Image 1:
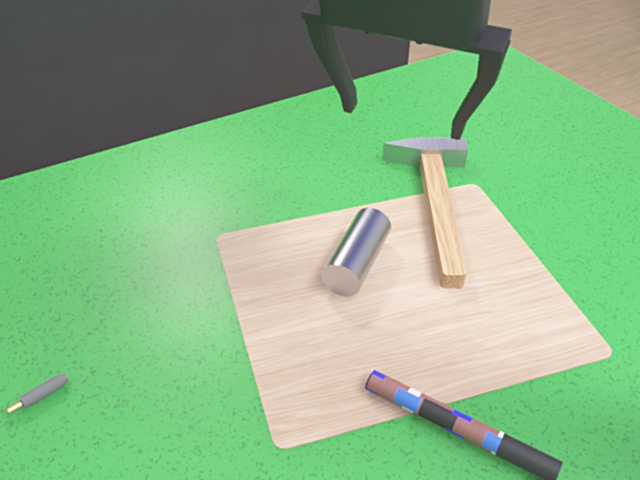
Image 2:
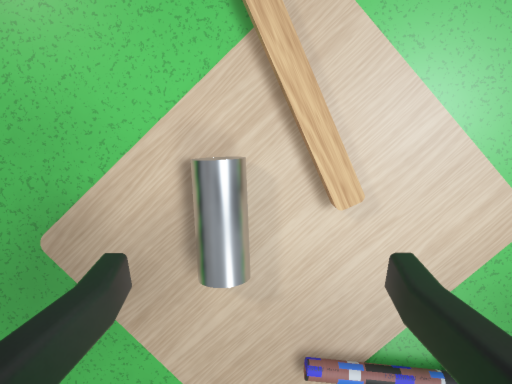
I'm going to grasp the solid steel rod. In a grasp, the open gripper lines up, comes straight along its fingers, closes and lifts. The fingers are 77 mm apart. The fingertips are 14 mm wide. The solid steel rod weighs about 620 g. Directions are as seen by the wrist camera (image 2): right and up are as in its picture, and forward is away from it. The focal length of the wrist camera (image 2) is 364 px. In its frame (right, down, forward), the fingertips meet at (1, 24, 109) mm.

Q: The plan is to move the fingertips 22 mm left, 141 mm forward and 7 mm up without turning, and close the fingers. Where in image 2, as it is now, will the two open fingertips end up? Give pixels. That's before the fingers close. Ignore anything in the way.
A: (168, 217) and (280, 217)

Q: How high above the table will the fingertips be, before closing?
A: 10 mm

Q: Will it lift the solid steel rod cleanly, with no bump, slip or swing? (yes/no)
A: yes

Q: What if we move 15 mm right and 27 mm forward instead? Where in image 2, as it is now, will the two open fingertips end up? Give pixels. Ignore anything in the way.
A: (194, 256) and (400, 255)

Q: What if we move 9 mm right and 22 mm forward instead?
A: (177, 258) and (391, 258)
